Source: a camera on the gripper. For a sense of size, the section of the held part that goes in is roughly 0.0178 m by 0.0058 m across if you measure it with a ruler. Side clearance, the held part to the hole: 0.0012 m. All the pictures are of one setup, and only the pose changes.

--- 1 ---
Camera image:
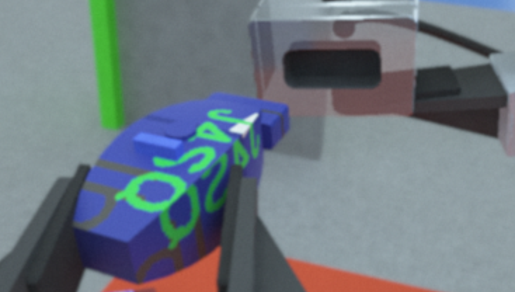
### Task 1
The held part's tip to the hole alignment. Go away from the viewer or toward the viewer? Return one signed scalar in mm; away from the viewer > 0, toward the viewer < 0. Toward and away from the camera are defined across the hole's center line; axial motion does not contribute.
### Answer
-8.6
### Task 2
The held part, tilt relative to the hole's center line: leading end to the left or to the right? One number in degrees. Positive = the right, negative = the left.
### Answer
14
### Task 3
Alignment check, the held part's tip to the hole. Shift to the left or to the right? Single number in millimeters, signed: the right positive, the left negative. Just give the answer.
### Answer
12.6
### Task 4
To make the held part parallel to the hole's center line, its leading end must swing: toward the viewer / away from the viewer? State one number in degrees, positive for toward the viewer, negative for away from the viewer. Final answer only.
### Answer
-6
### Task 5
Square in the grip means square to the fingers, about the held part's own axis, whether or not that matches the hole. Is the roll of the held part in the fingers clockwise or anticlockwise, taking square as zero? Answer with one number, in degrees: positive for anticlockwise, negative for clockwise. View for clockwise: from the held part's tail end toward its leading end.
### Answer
4
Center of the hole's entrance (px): (331, 69)

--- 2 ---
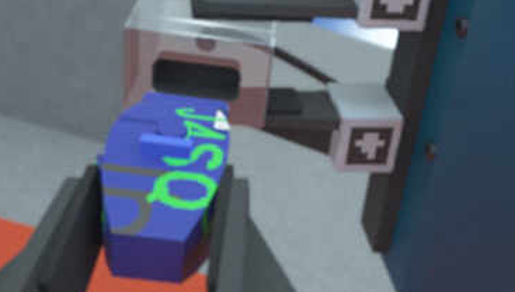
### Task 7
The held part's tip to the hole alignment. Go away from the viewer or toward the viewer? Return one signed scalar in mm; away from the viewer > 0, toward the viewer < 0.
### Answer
3.3
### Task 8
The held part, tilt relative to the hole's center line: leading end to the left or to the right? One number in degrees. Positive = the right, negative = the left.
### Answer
0
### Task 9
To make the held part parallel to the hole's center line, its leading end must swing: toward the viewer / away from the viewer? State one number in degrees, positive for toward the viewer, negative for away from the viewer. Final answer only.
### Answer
0
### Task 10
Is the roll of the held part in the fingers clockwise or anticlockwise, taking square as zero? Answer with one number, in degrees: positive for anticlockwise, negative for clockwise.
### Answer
-8
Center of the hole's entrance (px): (196, 80)

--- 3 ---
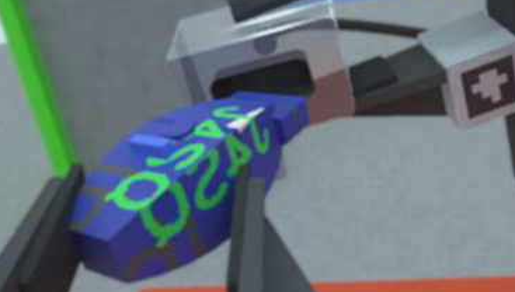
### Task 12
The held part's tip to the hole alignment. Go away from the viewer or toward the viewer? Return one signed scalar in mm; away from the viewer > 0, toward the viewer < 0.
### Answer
-1.4
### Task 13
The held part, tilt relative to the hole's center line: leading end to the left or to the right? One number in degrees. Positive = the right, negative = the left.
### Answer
33
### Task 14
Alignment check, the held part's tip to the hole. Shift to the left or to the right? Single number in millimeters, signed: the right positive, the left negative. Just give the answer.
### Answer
-2.4
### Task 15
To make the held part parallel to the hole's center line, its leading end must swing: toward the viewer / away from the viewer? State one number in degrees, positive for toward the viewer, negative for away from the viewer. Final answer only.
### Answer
-9
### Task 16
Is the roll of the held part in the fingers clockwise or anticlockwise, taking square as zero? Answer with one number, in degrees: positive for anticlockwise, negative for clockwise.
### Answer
16
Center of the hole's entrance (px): (262, 88)
